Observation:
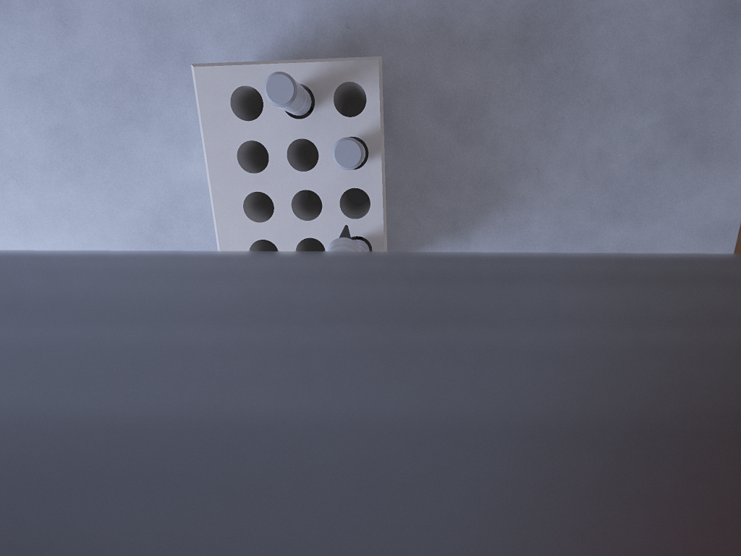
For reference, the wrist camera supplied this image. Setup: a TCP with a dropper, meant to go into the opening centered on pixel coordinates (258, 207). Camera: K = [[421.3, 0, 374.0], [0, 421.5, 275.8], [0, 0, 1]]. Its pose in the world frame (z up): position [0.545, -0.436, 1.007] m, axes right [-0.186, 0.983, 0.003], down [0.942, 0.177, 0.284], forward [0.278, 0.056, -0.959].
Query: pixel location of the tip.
[346, 226]
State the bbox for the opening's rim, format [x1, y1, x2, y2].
[243, 191, 274, 222]
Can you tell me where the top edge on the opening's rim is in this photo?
[257, 191]
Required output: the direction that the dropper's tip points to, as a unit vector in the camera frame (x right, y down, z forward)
[-0.05, -0.29, 0.96]
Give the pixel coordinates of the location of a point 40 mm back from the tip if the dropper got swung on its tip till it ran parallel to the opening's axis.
[339, 245]
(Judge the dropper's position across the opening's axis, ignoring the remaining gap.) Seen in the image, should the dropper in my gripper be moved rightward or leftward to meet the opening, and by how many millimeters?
Leftward, 42 mm
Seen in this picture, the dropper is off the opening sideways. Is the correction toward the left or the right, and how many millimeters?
Toward the left, 42 mm
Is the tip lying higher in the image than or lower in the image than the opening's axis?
lower
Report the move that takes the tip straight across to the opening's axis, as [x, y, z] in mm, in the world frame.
[1.2, -42.5, 0.0]
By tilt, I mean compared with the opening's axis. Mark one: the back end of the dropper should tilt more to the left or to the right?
left
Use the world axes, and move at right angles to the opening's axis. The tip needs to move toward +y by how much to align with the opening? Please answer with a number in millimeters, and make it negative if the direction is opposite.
-42
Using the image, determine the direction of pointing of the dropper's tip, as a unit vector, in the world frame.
[0.01, -0.04, -1.00]
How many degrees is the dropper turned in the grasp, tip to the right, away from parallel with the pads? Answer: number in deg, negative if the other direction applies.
-2
